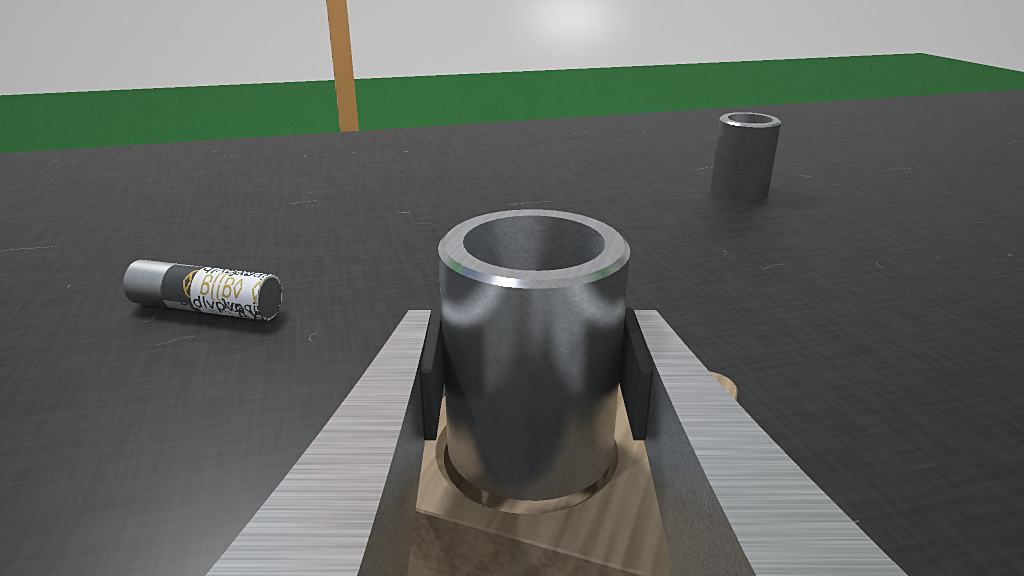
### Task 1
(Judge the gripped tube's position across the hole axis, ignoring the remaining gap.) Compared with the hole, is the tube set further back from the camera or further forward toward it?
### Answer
Further forward
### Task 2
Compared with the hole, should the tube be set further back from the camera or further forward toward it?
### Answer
Further back
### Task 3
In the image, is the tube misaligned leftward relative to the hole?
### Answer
No
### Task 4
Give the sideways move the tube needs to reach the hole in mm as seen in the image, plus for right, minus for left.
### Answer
-1 mm
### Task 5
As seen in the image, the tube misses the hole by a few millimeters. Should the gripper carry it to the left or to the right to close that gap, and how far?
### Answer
To the left, 1 mm
